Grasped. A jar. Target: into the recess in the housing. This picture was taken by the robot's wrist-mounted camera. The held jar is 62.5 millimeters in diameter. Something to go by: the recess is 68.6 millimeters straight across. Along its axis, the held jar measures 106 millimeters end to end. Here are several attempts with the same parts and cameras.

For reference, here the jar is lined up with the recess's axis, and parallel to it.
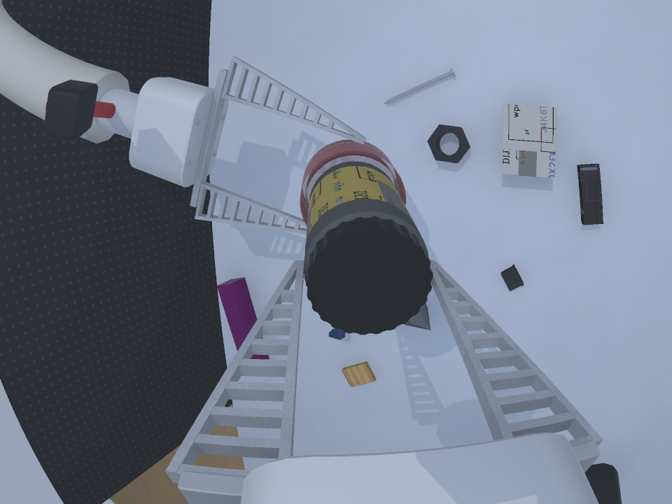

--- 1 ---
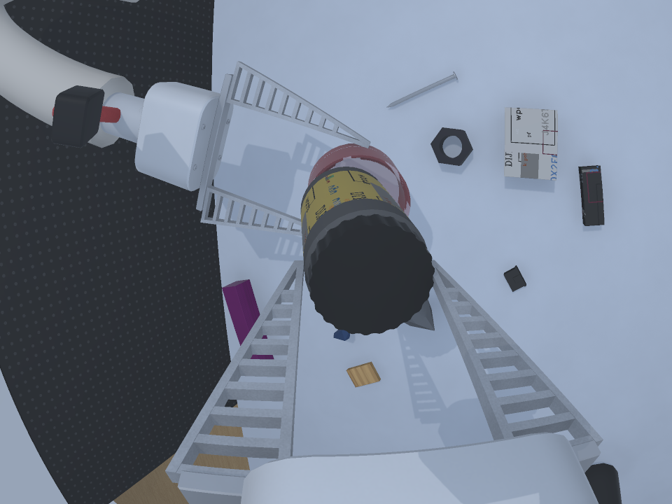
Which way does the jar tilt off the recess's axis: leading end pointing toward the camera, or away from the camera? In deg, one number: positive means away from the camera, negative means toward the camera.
2
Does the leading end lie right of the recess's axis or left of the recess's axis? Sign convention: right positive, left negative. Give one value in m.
-0.0102
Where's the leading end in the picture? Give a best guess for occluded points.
x=344, y=208
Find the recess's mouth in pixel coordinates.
x=358, y=206
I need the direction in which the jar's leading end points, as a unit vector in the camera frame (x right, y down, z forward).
[-0.10, -0.43, 0.90]
